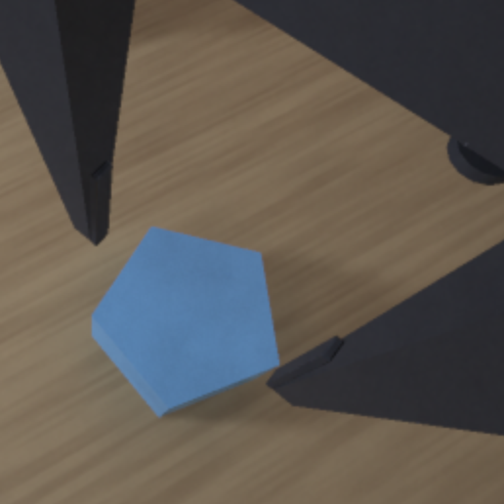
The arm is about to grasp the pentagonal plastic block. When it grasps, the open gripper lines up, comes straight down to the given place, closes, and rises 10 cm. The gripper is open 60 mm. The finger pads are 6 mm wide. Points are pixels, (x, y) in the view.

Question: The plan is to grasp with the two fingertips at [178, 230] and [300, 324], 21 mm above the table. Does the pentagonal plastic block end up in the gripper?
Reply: No
